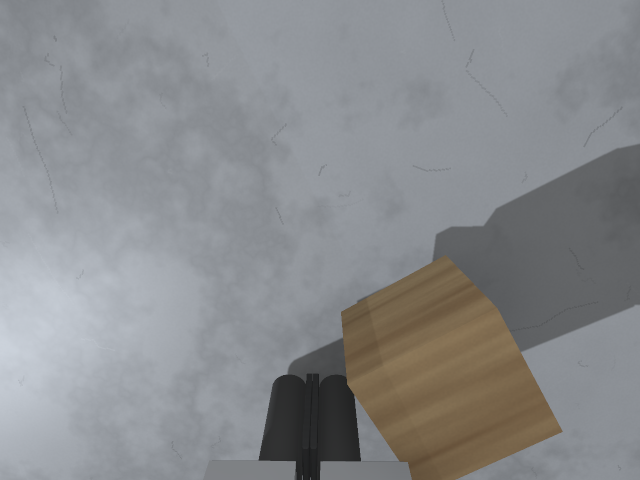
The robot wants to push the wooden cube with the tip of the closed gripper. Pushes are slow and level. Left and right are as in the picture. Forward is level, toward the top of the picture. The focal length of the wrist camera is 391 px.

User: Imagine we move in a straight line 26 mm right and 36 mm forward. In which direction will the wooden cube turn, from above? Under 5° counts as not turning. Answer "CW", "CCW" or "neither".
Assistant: CW
